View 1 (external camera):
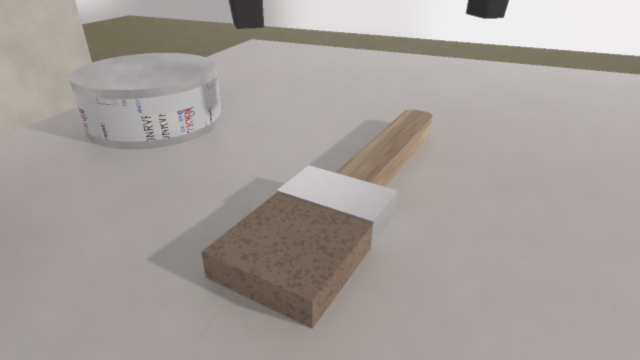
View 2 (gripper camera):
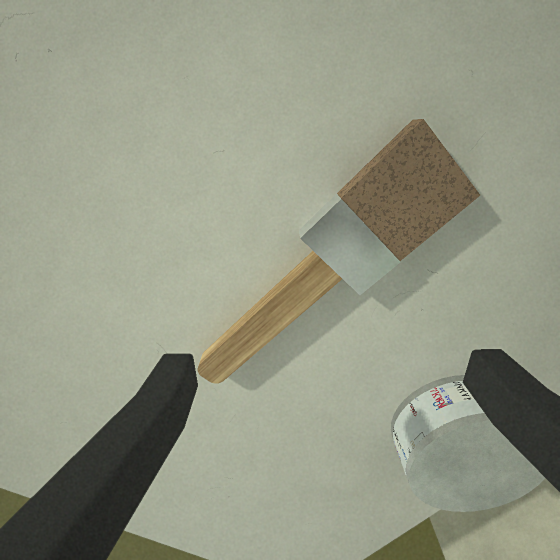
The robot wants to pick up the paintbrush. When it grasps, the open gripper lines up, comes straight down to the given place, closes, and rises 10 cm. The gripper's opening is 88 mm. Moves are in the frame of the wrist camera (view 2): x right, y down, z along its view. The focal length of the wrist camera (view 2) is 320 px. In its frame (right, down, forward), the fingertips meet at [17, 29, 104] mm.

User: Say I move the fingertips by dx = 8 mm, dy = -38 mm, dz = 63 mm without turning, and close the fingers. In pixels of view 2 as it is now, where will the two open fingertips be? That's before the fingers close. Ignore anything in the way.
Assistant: [242, 264] and [411, 261]

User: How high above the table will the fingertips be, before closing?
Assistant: 5 mm

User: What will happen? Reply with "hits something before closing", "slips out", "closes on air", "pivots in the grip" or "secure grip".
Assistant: secure grip

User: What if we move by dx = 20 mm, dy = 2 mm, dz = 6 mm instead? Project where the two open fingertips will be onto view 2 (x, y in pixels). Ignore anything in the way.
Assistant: [258, 372] and [515, 369]
